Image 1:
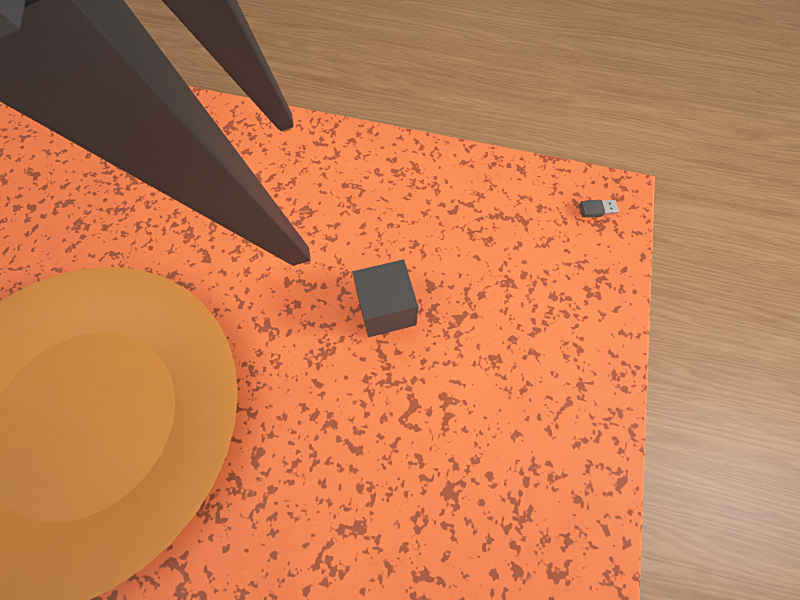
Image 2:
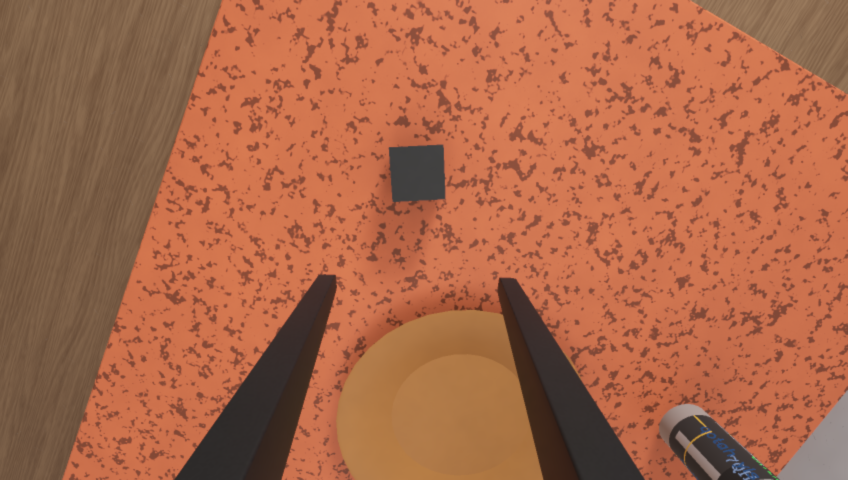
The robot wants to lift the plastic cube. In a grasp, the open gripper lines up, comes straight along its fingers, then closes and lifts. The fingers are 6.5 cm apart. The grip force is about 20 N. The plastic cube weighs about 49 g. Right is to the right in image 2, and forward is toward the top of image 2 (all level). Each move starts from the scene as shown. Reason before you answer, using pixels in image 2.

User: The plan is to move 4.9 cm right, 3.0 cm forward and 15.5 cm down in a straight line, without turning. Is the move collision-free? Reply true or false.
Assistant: Path of the gripper's tip: (417, 282) to (481, 179)
Height above the table: 16.2 cm to 0.8 cm
After 13.3 cm, a finger hits the plastic cube at (421, 194).
Answer: false

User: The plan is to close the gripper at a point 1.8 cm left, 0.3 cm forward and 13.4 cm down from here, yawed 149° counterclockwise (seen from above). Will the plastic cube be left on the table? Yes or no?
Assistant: Open fingertips: (356, 195) and (431, 241)
Their height above the table: 2.9 cm
Way in: clear.
Between the pads: nothing. They close 0.5 cm to the side of it.
Answer: Yes

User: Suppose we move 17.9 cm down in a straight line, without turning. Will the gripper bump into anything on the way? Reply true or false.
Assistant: Path of the gripper's tip: (417, 282) to (418, 213)
Height above the table: 16.2 cm to -1.6 cm
After 16.2 cm, a finger hits the table at (464, 220).
Answer: true

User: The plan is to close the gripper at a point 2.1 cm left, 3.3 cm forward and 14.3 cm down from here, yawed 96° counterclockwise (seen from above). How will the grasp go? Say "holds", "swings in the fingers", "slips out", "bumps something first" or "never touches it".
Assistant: Open fingertips: (385, 132) and (394, 219)
Their height above the table: 1.9 cm
Way in: clear.
The fingers overlap it by 2.0 cm from their tips.
Width at the pads: 3.7 cm
Once gripped, the pads press on it head-on.
Weight: about 49 g
Center of mass: (417, 172)
The pads can hold that.
Answer: holds

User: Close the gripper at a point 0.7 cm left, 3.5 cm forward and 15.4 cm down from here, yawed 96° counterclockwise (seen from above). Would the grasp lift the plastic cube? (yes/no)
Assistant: Open fingertips: (406, 129) and (413, 214)
Their height above the table: 0.9 cm
Way in: clear.
The fingers overlap it by 3.1 cm from their tips.
Width at the pads: 3.7 cm
Once gripped, the pads press on it head-on.
Weight: about 49 g
Center of mass: (417, 172)
The pads can hold that.
Answer: yes

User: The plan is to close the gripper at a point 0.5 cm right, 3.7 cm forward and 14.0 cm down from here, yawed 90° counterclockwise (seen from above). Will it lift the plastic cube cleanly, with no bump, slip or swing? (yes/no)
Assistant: Open fingertips: (424, 215) and (427, 126)
Their height above the table: 2.2 cm
Way in: clear.
The fingers overlap it by 1.7 cm from their tips.
Width at the pads: 3.8 cm
Once gripped, the pads press on it about 5° from head-on.
Weight: about 49 g
Center of mass: (417, 172)
The pads can hold that.
Answer: yes
